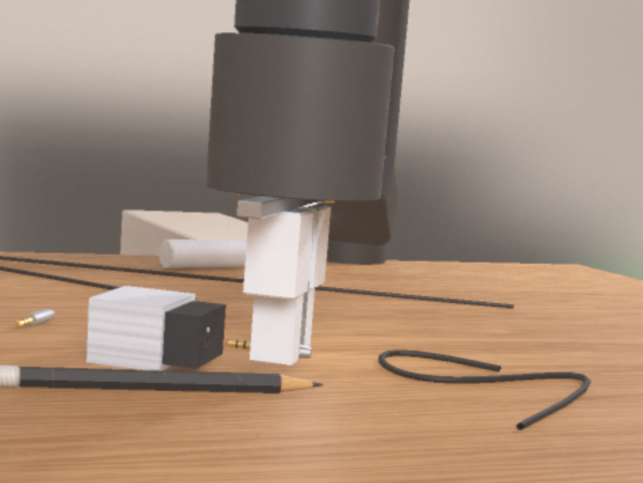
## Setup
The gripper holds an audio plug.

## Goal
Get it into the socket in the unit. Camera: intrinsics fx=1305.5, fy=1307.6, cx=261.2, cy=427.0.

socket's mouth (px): (207, 340)
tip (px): (227, 342)
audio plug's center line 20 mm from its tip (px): (272, 348)
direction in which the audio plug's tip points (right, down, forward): [-0.96, -0.14, 0.25]
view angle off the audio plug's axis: 74°
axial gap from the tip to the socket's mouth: 9.1 mm
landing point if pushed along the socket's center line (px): (207, 340)
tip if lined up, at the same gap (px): (227, 343)
